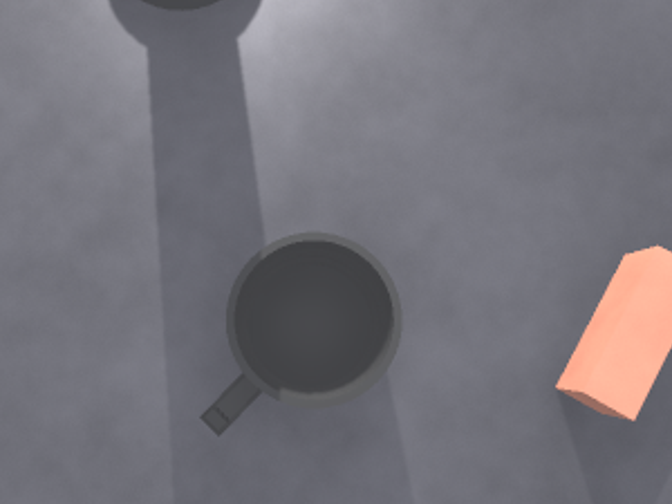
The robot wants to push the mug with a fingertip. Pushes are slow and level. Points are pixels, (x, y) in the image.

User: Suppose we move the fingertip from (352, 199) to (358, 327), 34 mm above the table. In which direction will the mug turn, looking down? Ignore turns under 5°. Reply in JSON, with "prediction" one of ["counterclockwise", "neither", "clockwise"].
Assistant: {"prediction": "clockwise"}
